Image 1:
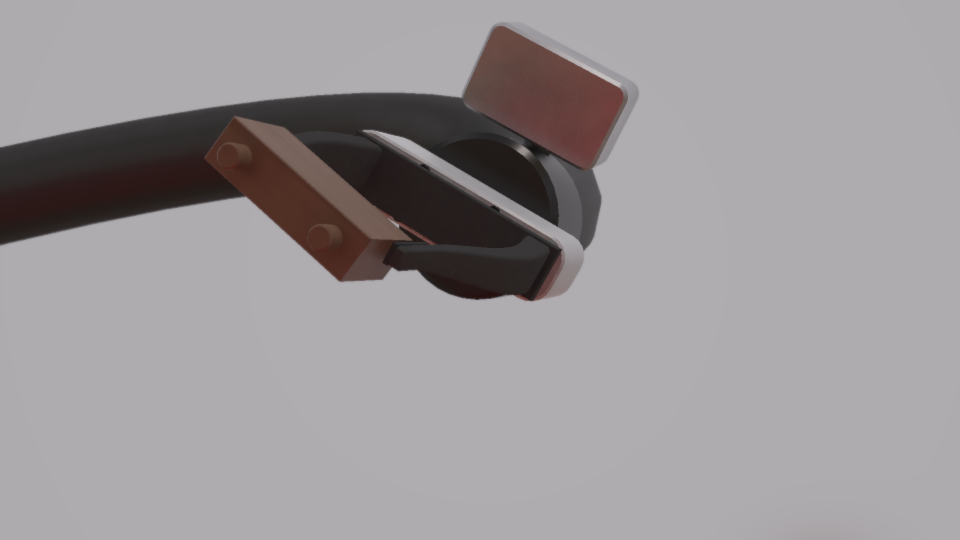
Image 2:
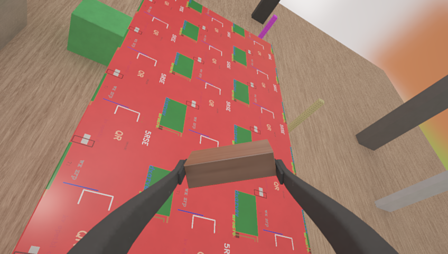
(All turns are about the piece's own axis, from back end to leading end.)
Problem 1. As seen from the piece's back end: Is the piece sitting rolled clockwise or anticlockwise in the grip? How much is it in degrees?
Anticlockwise, 9°

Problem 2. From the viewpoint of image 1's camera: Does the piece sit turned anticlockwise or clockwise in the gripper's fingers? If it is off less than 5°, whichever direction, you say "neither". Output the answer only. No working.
Clockwise

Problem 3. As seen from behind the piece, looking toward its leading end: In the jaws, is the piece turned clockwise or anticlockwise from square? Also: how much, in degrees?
Anticlockwise, 9°

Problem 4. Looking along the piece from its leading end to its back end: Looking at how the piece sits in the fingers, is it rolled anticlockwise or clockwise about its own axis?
Clockwise
